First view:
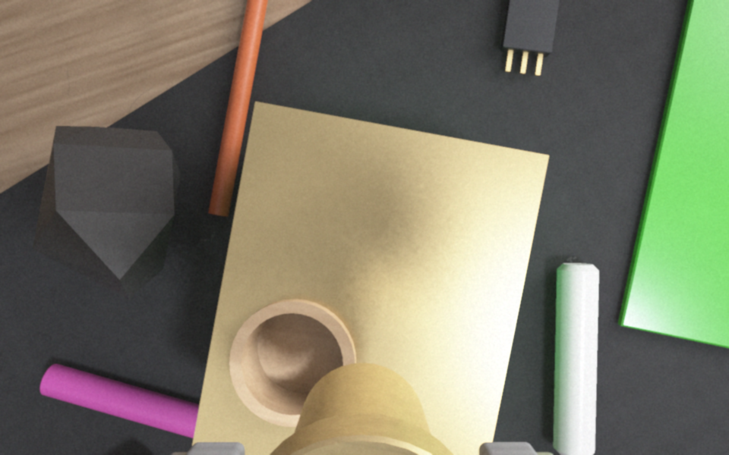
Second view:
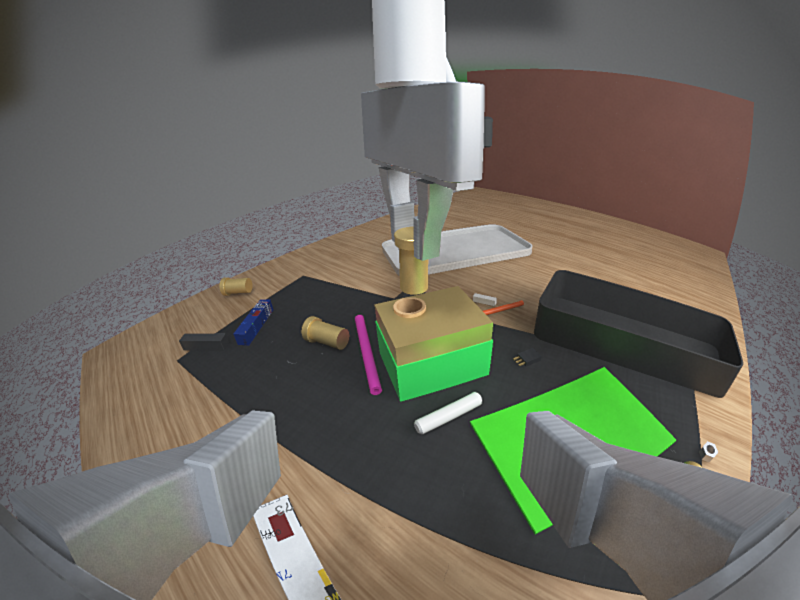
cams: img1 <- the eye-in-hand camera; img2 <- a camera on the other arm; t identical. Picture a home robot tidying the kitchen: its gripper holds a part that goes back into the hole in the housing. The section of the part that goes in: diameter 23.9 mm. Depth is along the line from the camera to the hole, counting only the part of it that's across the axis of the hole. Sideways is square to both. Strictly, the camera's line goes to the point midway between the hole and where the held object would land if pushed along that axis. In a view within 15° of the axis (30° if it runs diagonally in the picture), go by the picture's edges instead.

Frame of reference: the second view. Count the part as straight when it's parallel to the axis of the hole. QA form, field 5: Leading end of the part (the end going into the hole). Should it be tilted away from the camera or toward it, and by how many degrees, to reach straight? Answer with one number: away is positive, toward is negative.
-2°
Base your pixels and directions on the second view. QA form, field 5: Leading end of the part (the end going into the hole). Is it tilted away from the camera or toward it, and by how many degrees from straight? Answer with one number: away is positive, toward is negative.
2°
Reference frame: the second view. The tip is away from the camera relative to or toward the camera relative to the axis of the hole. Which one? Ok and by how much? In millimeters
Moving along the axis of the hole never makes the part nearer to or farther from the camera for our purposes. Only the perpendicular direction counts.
Toward, 18.3 mm
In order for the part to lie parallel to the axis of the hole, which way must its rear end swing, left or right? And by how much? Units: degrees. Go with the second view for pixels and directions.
Left, 2°
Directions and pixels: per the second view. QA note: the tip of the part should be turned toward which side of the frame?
Right
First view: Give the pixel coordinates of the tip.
(362, 424)
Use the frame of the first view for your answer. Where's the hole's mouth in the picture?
(292, 364)
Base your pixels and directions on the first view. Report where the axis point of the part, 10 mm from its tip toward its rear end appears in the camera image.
(362, 443)
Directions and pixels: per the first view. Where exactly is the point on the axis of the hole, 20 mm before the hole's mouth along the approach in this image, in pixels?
(276, 388)
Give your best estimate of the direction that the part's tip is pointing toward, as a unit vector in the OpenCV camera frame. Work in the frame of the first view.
[0.00, 0.00, 1.00]
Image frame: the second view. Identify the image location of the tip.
(414, 287)
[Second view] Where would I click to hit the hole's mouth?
(409, 305)
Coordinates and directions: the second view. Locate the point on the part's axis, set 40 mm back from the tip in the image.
(413, 244)
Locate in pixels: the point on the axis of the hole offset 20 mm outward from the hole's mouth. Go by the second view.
(408, 287)
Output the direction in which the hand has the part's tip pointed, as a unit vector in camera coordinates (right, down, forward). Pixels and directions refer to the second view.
[0.03, 0.84, 0.55]
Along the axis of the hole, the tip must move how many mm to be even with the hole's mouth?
30.0 mm
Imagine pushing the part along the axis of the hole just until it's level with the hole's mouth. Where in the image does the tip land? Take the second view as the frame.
(415, 316)
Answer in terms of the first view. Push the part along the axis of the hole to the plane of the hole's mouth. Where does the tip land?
(368, 381)
